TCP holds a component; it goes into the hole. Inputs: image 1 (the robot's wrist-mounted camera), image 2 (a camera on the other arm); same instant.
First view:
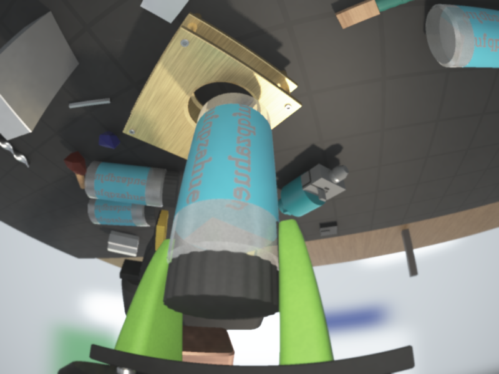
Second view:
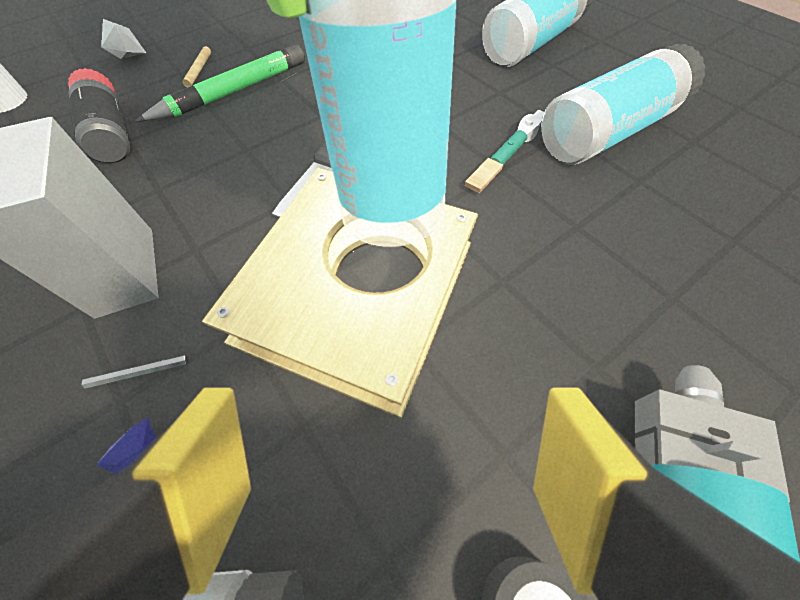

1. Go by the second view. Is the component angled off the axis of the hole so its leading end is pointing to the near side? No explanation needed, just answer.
Yes
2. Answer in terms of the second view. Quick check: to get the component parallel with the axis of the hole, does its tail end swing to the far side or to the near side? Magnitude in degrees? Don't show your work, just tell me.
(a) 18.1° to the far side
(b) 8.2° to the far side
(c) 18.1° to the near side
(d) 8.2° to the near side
d
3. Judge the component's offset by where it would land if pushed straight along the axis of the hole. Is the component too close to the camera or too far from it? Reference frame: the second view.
Too far
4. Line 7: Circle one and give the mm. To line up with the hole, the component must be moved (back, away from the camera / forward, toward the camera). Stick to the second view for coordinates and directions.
Forward, toward the camera, 5.0 mm
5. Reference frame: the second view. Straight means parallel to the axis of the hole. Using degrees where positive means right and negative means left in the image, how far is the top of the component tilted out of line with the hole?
-1.9°
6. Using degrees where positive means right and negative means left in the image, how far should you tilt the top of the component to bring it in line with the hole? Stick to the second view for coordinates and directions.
1.9°
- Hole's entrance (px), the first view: (222, 111)
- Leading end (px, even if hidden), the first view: (234, 122)
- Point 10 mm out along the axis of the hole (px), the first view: (220, 124)
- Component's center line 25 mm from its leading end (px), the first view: (231, 155)
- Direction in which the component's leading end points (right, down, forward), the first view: [0.01, -0.78, 0.63]
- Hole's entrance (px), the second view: (377, 247)
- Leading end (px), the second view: (393, 215)
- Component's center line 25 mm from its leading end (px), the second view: (388, 152)
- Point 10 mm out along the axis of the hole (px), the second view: (375, 230)
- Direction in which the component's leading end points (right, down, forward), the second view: [0.06, 0.62, 0.78]
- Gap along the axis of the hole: 12.0 mm
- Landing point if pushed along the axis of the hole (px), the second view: (394, 236)
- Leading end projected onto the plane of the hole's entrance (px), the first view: (235, 107)
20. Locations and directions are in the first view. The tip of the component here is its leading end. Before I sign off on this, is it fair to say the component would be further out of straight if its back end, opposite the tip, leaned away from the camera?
No
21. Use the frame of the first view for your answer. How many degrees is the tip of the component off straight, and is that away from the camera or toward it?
8.4°, away from the camera
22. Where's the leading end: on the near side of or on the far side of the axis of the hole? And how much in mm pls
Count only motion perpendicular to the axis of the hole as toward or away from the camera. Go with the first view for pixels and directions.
4.3 mm to the near side
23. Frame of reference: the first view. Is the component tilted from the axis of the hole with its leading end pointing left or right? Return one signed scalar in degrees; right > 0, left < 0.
1.1
